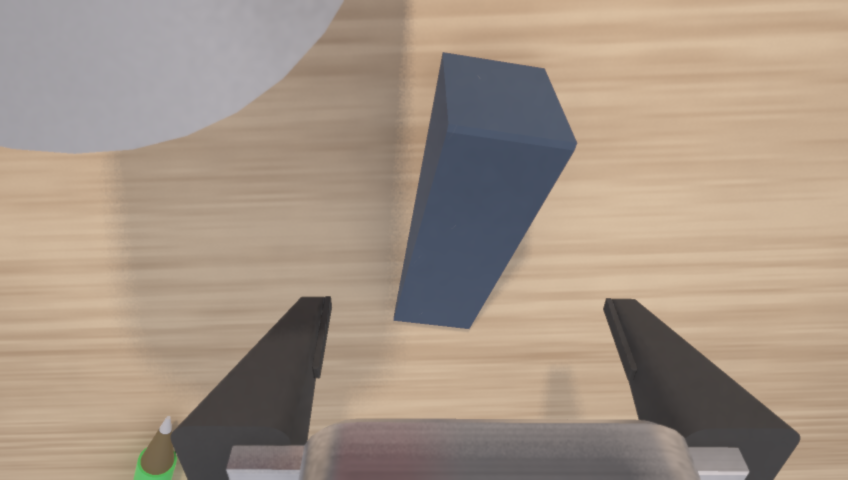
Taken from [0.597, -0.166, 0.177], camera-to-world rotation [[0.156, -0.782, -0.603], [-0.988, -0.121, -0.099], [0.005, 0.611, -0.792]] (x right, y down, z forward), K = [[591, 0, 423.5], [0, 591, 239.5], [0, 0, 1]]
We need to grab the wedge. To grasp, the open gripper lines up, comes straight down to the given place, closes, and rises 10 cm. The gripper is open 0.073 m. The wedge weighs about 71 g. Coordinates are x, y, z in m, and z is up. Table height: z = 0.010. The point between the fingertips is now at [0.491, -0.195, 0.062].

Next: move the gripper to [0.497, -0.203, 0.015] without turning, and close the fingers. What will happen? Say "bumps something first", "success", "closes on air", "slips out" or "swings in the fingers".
success
